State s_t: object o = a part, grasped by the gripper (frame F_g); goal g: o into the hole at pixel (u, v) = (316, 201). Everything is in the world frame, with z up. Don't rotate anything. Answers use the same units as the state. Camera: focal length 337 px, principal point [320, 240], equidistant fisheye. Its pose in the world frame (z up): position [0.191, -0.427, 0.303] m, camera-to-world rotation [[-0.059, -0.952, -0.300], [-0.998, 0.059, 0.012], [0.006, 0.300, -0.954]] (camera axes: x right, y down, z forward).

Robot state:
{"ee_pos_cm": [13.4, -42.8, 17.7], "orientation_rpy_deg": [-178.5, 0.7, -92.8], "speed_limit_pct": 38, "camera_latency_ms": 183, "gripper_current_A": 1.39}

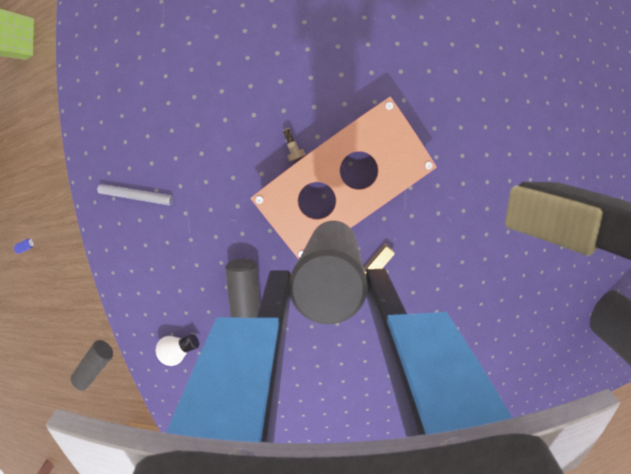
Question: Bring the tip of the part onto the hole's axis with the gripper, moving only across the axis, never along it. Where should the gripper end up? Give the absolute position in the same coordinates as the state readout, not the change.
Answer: [15.1, -41.8, 17.7]
